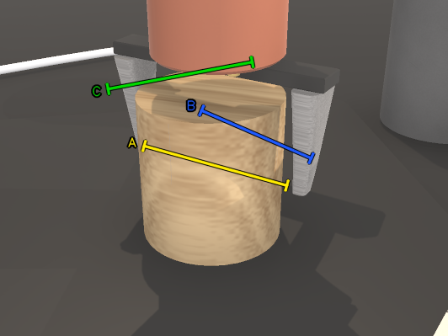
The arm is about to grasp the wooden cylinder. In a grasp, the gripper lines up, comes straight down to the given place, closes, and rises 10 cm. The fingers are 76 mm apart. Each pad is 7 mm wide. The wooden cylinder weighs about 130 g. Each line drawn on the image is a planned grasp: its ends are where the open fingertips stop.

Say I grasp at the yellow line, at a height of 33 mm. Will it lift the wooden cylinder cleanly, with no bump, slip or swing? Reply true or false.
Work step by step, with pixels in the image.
Open fingertips: (144, 145) and (286, 185)
Way in: clear.
The fingers overlap it by 34 mm from their tips.
Width at the pads: 64 mm
Once gripped, the pads press on it head-on.
Weight: about 130 g
Center of mass: (211, 163), 2 mm horizontally from the middle of where it's gripped
The pads can hold that.
Answer: true
